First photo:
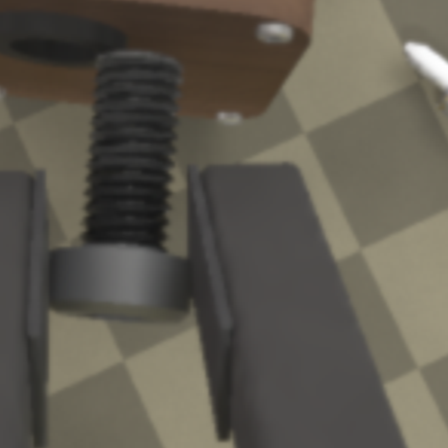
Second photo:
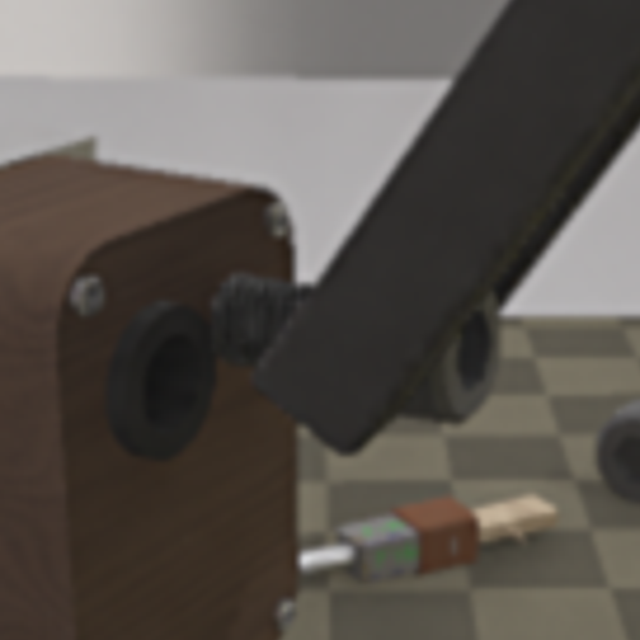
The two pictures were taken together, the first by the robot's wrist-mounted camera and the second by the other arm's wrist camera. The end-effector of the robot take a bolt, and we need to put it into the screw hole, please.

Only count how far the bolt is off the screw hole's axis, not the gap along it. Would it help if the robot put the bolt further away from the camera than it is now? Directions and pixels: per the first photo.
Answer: Yes
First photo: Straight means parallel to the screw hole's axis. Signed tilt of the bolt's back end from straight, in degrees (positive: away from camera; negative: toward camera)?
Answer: -3°
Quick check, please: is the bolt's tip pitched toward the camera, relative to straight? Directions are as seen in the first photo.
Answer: No
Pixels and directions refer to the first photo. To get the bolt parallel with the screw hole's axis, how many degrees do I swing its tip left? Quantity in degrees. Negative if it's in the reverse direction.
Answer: -1
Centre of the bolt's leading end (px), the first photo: [140, 62]
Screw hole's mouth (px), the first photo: [54, 50]
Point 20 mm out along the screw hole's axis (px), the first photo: [37, 194]
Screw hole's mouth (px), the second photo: [172, 383]
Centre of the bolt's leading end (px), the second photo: [234, 319]
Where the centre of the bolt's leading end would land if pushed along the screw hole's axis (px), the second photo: [224, 318]
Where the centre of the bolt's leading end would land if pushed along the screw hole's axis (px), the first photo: [141, 51]
